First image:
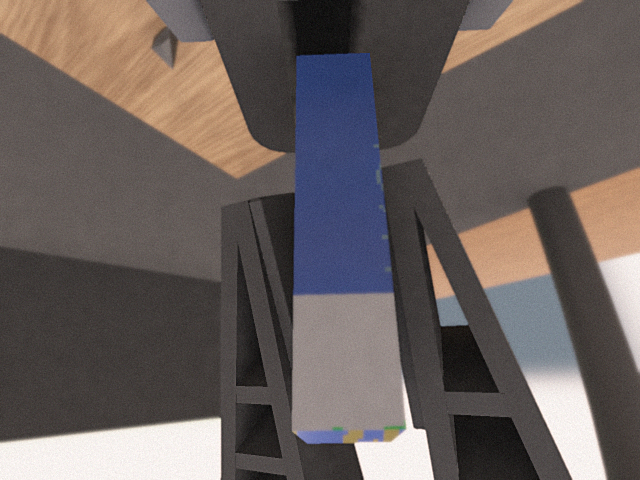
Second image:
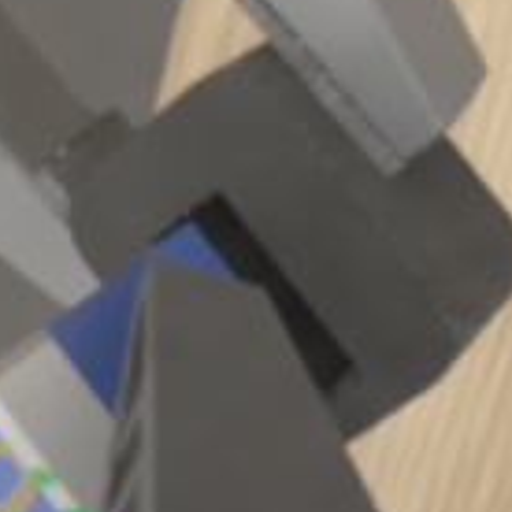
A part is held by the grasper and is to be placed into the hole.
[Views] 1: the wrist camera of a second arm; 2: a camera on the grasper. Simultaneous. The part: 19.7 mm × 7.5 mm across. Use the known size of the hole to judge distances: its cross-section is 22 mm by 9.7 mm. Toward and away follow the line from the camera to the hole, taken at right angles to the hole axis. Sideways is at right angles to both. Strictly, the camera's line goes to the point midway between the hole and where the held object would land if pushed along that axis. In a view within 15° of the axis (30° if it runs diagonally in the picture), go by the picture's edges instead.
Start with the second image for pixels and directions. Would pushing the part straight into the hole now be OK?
Not yet. Shift the part 1 mm away from the camera. Then push it straight in.

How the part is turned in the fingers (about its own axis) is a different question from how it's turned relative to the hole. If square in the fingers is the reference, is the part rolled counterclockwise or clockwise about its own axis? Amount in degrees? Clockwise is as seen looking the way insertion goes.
22° clockwise
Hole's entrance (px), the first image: [324, 85]
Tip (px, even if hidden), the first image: [332, 117]
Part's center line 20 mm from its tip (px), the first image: [338, 261]
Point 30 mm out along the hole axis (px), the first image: [330, 301]
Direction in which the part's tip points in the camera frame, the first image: [-0.02, -0.94, 0.34]
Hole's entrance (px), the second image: [255, 307]
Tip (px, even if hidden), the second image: [236, 326]
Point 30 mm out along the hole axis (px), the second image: [89, 451]
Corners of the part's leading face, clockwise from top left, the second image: [156, 263], [195, 231], [319, 391], [277, 420]
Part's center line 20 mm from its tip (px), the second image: [126, 421]
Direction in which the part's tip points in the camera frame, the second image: [0.45, -0.25, 0.86]
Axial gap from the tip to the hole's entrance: 6 mm
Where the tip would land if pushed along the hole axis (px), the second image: [263, 303]
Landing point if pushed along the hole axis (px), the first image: [331, 85]

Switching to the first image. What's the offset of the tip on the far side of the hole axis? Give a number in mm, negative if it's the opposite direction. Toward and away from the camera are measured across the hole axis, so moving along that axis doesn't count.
0

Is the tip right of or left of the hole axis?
Right

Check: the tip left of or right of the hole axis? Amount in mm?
1 mm right
